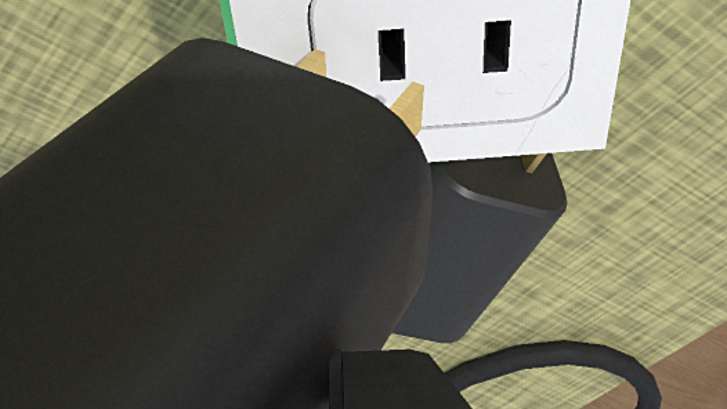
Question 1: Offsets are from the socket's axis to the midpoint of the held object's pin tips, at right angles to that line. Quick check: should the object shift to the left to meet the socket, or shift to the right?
It should shift to the right.
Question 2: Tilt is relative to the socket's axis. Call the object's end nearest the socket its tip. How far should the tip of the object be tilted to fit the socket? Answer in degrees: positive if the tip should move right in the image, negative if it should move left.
-30.9°
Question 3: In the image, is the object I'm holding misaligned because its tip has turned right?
Yes
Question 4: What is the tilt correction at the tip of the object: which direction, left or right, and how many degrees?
Left, 30.9°
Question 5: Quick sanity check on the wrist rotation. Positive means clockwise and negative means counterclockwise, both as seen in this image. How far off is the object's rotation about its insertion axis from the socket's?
3.3°
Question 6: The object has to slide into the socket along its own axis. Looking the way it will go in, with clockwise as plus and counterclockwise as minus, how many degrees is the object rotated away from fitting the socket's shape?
+3.3°
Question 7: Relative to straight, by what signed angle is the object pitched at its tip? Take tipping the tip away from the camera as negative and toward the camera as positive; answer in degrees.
-10.5°
